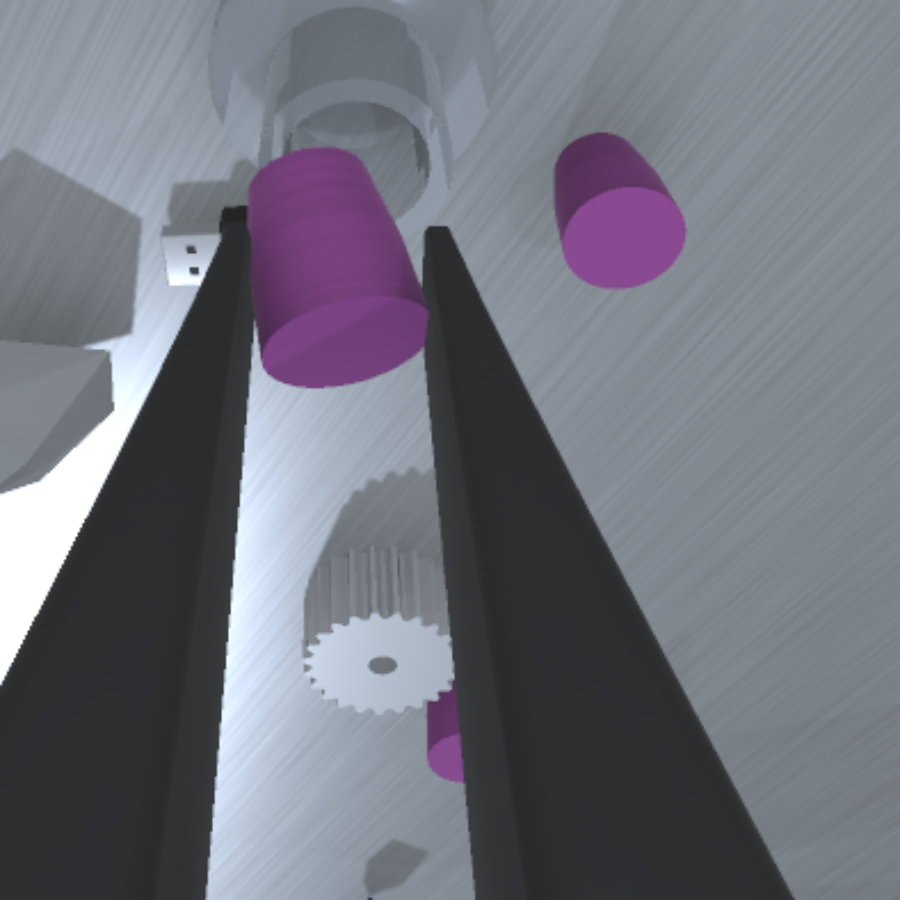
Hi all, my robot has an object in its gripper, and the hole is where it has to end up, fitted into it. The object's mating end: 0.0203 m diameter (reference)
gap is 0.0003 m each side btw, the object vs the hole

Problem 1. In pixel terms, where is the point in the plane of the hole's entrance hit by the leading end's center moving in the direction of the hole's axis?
(308, 162)

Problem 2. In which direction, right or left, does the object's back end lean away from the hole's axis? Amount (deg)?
Right, 12 degrees

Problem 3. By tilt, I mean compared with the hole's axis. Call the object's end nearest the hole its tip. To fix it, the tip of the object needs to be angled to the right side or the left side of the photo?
It needs to be angled to the right side.

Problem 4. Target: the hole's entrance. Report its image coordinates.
(355, 168)

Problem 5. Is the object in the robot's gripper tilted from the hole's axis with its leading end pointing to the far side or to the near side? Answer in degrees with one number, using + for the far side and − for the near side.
-23

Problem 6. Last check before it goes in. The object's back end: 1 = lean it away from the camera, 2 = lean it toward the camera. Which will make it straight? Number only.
2

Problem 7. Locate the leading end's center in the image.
(307, 186)

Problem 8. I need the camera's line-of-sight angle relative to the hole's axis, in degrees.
30 degrees

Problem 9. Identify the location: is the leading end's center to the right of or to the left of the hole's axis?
Left

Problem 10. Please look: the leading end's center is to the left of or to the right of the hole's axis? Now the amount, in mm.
Left, 6.5 mm

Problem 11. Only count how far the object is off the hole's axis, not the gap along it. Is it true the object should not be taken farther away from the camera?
No

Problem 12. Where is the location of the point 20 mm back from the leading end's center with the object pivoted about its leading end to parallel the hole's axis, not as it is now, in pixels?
(304, 272)

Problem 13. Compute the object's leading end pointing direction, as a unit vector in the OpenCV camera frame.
[-0.21, -0.80, 0.56]

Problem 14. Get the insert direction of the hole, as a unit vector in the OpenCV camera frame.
[0.00, -0.53, 0.85]

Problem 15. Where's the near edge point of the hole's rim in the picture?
(356, 101)

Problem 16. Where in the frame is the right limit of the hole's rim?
(430, 168)

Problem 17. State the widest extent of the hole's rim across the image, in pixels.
149 px

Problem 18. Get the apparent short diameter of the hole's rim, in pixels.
129 px

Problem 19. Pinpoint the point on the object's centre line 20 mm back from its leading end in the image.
(340, 312)

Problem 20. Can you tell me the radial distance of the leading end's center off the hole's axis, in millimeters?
6.6 mm
